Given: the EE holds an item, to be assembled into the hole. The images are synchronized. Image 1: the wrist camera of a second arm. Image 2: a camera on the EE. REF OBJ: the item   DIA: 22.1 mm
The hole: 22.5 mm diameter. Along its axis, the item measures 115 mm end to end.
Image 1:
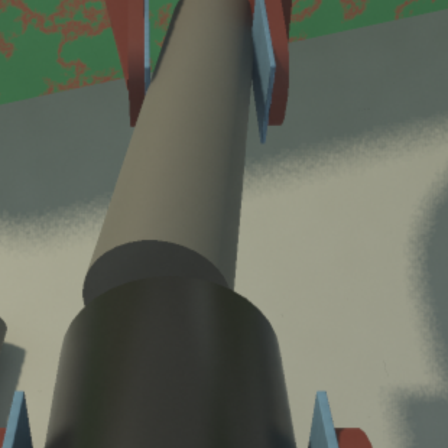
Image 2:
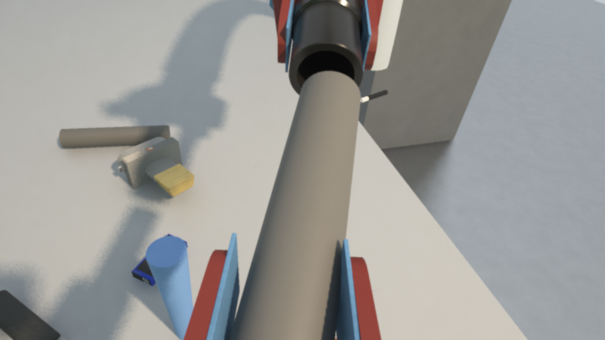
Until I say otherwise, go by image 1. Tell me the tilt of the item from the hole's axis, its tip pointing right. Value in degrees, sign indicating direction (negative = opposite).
-6.6
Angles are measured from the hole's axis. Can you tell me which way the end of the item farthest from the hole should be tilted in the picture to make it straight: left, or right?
Left
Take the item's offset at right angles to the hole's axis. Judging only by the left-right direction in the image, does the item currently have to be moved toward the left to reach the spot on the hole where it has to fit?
No
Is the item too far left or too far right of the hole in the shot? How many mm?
Left, 2.0 mm
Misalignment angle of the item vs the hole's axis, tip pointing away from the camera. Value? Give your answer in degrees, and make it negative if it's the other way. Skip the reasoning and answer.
1.3
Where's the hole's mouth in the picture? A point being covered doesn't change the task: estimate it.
[170, 362]
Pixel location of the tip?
[156, 302]
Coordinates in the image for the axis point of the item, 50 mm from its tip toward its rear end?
[189, 141]
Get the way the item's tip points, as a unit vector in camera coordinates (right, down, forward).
[-0.12, 0.61, -0.79]
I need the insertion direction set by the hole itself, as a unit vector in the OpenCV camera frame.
[0.00, 0.59, -0.81]
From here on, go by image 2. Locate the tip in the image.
[330, 97]
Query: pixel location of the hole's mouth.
[325, 76]
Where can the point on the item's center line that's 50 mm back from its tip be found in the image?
[309, 206]
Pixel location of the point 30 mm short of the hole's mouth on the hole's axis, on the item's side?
[324, 129]
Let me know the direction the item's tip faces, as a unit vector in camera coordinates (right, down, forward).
[0.17, -0.74, 0.66]
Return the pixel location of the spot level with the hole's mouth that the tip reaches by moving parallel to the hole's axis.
[330, 76]
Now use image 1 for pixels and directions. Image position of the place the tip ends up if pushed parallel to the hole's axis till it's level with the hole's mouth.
[155, 361]
